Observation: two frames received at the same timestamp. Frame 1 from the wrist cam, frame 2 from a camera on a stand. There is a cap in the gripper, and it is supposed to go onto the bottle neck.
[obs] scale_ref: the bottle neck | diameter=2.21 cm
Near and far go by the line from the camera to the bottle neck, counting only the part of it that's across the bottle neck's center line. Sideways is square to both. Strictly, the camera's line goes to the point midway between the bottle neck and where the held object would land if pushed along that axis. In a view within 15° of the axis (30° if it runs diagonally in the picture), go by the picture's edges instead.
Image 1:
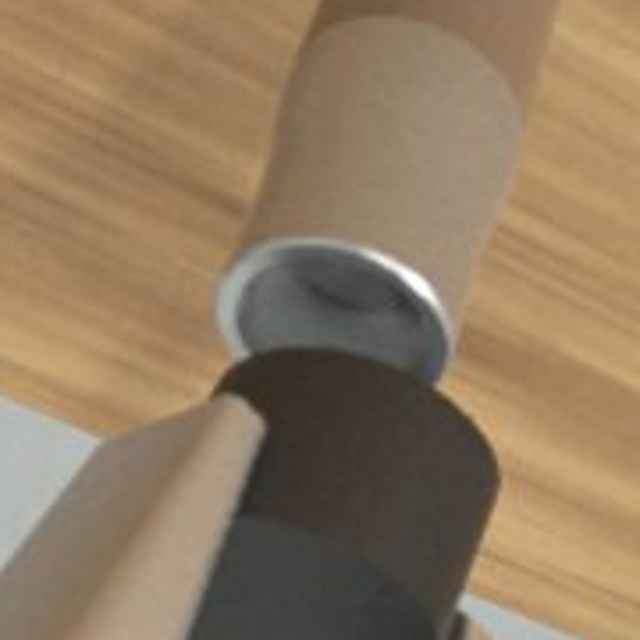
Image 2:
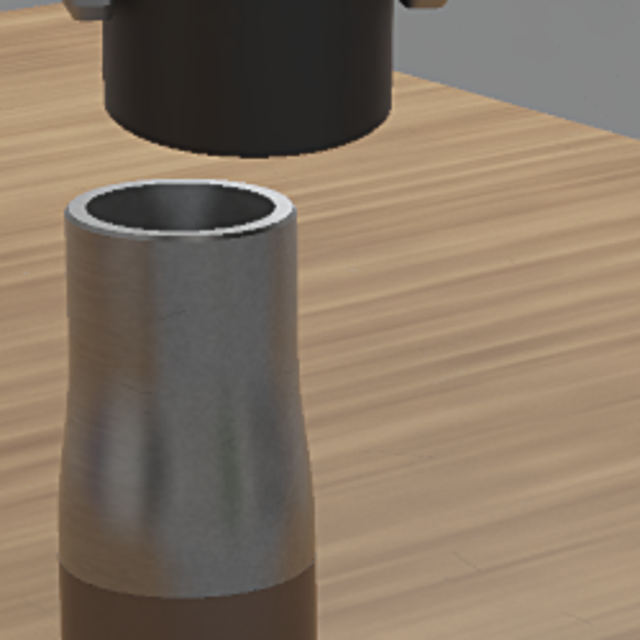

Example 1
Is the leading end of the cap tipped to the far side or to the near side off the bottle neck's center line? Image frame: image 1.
near side
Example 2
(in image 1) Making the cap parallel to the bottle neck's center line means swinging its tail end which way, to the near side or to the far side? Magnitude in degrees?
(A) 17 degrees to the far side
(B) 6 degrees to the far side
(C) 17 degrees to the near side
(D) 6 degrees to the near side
D
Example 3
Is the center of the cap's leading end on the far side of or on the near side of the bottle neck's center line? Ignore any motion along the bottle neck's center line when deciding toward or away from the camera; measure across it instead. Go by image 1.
far side
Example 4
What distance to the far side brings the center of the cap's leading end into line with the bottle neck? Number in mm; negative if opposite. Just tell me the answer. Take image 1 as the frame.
-4
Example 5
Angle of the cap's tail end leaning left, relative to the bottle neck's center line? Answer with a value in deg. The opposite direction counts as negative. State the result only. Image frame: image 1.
5
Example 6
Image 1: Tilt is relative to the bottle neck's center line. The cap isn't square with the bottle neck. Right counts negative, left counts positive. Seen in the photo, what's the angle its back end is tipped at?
5°
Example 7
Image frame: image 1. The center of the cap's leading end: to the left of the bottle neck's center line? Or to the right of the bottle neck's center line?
right
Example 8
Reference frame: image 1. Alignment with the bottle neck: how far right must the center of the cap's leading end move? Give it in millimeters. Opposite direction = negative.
-5
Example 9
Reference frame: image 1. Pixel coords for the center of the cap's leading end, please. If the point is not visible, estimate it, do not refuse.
[357, 447]
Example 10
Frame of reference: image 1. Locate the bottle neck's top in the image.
[333, 333]
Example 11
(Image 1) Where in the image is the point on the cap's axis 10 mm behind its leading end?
[321, 530]
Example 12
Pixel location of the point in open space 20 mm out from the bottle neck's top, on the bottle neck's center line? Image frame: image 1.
[281, 486]
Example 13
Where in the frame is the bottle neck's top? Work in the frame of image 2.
[180, 206]
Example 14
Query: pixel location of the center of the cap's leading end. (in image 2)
[247, 105]
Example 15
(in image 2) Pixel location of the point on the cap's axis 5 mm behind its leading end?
[248, 54]
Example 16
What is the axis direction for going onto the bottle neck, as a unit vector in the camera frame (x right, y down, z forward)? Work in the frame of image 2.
[-0.01, 0.91, 0.42]
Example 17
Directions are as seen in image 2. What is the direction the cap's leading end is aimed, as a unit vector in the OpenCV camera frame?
[-0.04, 0.84, 0.54]
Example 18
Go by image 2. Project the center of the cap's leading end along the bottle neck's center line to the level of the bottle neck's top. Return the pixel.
[249, 203]
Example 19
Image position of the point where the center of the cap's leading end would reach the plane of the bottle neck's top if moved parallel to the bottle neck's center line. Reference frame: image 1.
[378, 378]
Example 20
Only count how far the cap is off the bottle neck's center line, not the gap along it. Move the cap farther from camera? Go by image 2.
No
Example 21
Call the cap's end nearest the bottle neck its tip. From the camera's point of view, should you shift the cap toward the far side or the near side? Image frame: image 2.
The near side
